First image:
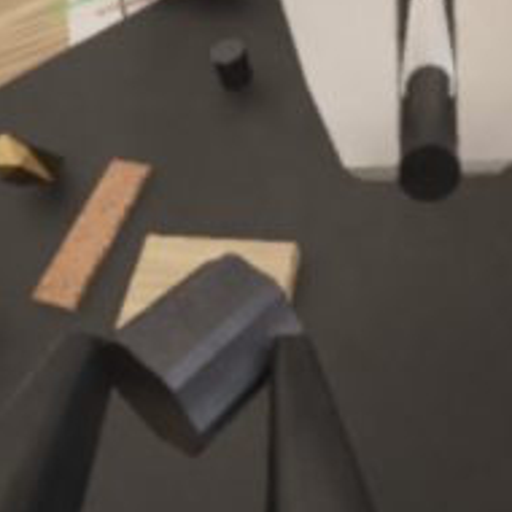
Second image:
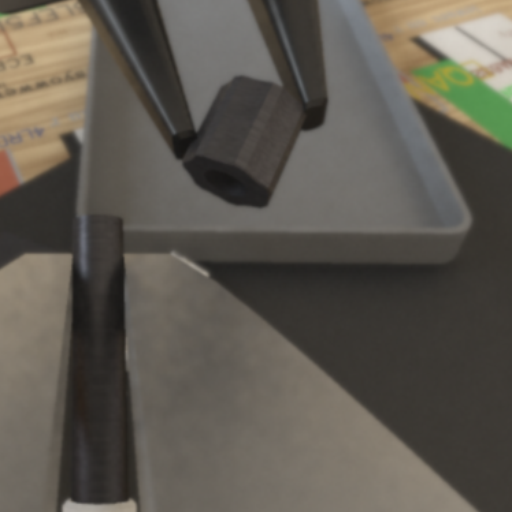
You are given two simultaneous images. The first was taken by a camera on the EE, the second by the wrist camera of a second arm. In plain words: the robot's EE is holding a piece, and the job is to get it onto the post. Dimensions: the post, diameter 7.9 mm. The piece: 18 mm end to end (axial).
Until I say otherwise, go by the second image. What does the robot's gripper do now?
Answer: Swing the piece's back end 27.8° left and 7.9° to the near side, pivoting on its leading end. Move the piece 21 mm left and 15 mm to the near side. Then slide it straight on.
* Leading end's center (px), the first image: [253, 305]
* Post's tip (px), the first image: [429, 174]
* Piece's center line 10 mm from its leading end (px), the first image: [199, 354]
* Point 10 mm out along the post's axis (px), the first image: [429, 212]
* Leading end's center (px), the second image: [225, 183]
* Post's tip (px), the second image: [97, 220]
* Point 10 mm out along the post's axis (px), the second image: [97, 158]
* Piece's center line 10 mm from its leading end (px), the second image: [246, 138]
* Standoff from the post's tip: 10 mm
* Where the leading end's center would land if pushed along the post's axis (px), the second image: [229, 236]
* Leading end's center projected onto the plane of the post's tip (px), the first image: [270, 265]
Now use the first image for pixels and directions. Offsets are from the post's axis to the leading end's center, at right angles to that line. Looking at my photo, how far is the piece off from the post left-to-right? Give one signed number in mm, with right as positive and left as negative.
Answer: -18 mm
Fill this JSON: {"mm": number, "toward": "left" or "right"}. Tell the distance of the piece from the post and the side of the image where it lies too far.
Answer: {"mm": 18, "toward": "left"}
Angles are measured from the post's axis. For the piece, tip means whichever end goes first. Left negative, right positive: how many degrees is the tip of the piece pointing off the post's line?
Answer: 25.6°
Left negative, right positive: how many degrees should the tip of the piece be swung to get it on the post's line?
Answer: -25.6°
